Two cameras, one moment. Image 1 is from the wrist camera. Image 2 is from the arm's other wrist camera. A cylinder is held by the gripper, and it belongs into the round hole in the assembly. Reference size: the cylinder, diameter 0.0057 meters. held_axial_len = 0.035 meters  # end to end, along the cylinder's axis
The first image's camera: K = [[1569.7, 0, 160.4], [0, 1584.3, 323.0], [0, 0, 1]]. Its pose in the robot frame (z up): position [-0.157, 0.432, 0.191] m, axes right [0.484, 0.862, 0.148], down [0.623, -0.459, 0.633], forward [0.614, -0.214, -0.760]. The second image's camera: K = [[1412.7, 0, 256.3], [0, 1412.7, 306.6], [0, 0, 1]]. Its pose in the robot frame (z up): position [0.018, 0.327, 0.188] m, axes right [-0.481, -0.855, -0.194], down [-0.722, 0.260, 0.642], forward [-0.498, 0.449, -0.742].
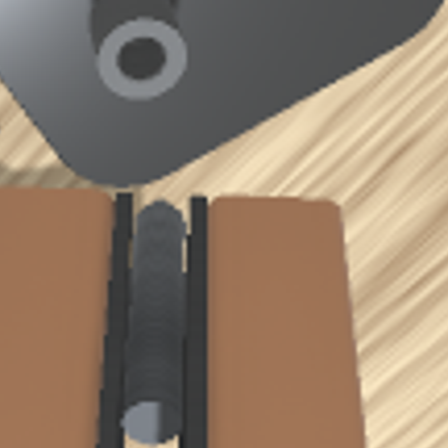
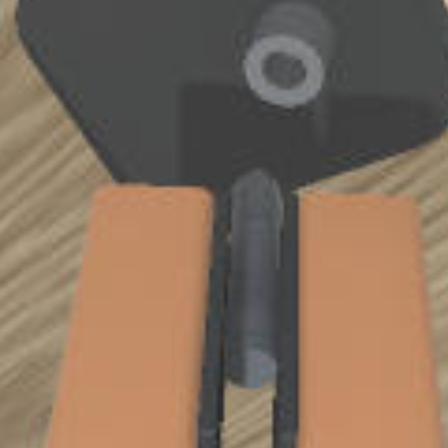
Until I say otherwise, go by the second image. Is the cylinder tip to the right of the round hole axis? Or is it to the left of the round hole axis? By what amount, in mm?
Right, 1.2 mm
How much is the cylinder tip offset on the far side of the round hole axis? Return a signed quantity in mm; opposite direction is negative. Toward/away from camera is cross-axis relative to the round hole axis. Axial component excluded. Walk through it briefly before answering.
The second image: tip at (257, 175), round hole at (283, 71)
The first image: tip at (160, 205), round hole at (142, 59)
Let g be the gap along the axis, d the offset away from the second image's camera, and s the offset to the right in the second image
s ≈ 1.2 mm
In the second image it looks 13.0 mm out along the axis: 0.54 g + 0.84 d = 13.0
In the first image it looks 16.0 mm out along the axis: 0.52 g - 0.75 d - 0.41 s = 16.0
Solving: g = 28.0 mm, d = -2.5 mm
Answer: -2.5
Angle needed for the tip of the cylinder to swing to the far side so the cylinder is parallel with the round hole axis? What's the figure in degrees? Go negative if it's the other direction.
-3
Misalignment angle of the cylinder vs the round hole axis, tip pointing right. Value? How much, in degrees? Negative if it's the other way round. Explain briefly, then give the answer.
Tip at (257, 175)
30 mm back along its center line: (251, 337)
If it were straight, that would be at (203, 335)
The difference has a component of 45.5 px right
At about 9.32 px/mm, that's 45.5 / 9.32 = 4.9 mm
Its back end leans asin(4.9 / 30) = 9° that way, so its tip points left
Answer: -9
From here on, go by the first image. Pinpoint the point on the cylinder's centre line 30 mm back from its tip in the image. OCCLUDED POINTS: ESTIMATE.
(153, 387)
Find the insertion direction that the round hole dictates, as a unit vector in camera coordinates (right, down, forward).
[-0.15, -0.63, 0.76]
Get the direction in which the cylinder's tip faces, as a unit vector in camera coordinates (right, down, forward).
[0.02, -0.65, 0.76]
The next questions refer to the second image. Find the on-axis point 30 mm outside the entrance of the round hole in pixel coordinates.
(240, 197)
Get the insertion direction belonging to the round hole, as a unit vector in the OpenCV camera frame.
[0.19, -0.64, 0.74]
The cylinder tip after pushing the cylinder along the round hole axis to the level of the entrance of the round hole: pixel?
(297, 59)
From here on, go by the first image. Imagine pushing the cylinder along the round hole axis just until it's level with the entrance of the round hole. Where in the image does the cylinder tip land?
(127, 75)
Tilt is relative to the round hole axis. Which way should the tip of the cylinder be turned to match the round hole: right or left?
Left
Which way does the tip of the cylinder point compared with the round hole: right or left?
Right
